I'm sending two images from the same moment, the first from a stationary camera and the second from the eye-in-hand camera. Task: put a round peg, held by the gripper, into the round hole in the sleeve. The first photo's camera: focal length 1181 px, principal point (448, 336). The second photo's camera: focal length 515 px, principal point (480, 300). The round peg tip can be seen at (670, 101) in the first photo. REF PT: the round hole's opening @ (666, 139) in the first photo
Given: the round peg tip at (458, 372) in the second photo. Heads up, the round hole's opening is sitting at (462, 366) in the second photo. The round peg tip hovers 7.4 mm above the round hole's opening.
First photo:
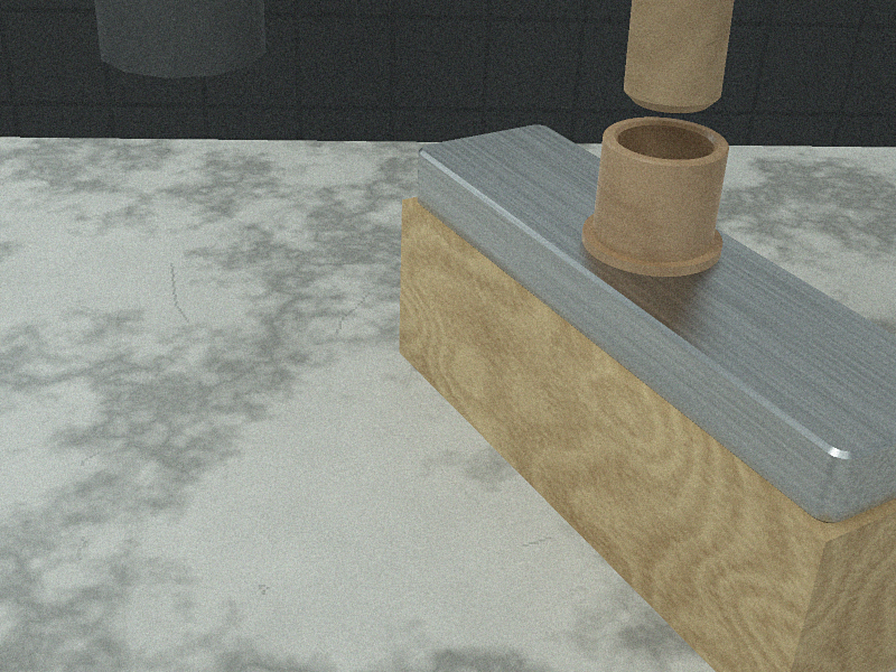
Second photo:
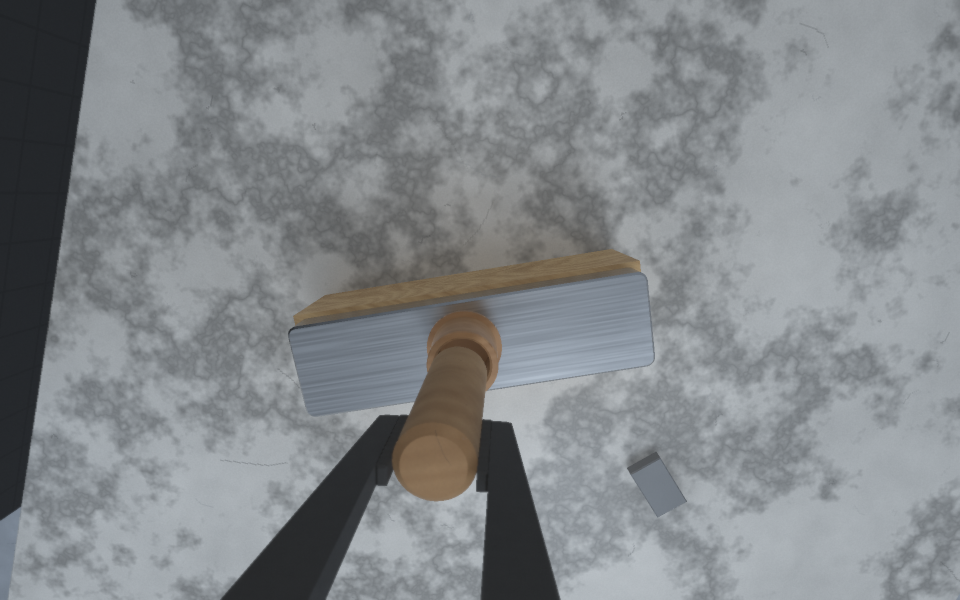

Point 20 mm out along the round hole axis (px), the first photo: (680, 39)
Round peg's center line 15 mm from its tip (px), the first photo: (679, 23)
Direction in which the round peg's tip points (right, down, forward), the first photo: [-0.02, 0.88, 0.48]
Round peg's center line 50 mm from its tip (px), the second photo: (439, 444)
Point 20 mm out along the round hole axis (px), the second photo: (460, 387)
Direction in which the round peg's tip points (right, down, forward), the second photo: [0.05, -0.20, 0.98]
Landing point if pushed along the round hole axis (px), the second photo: (459, 364)
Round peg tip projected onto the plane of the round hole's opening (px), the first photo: (665, 137)
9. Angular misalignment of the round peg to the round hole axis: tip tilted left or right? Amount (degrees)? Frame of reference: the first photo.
Right, 1°
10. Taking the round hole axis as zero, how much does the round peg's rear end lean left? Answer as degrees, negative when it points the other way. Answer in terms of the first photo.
1
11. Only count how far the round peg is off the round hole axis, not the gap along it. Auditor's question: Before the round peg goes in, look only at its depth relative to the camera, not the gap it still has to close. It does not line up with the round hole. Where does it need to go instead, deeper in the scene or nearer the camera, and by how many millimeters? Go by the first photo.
Nearer the camera, 1.1 mm
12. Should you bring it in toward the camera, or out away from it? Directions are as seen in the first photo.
In toward the camera
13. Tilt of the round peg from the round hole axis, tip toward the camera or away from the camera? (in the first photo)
Toward
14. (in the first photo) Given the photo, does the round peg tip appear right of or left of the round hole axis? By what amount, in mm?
Left, 0.1 mm
